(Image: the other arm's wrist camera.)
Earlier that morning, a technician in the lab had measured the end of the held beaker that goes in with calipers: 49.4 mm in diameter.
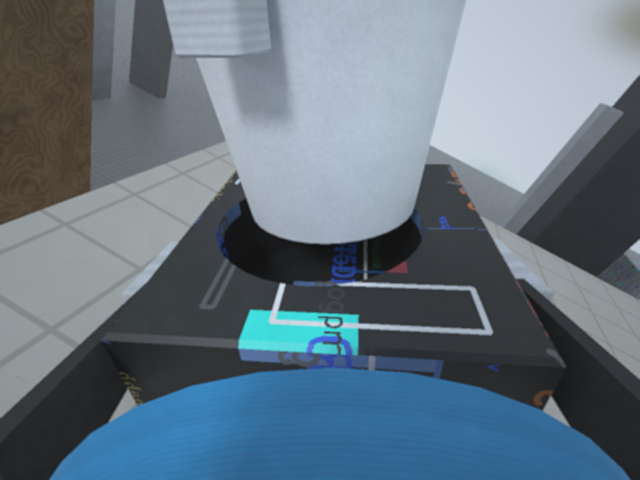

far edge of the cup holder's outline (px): (319, 179)
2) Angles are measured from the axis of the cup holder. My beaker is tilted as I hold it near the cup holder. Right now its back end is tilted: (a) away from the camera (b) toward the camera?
a
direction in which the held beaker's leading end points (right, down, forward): [0.06, 0.85, 0.52]
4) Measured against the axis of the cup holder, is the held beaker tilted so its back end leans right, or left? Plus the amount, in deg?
2 degrees left
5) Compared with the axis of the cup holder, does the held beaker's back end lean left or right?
left
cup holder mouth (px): (319, 219)
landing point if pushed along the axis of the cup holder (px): (332, 211)
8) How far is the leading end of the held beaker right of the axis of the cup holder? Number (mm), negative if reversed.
4.1
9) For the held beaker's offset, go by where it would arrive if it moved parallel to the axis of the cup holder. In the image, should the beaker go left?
Yes
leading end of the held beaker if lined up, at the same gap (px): (319, 209)
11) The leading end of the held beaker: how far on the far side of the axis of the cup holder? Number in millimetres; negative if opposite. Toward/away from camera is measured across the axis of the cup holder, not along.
5.0
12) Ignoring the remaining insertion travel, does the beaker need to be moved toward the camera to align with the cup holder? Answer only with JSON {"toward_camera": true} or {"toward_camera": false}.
{"toward_camera": true}
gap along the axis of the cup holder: 3.6 mm
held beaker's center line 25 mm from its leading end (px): (328, 118)
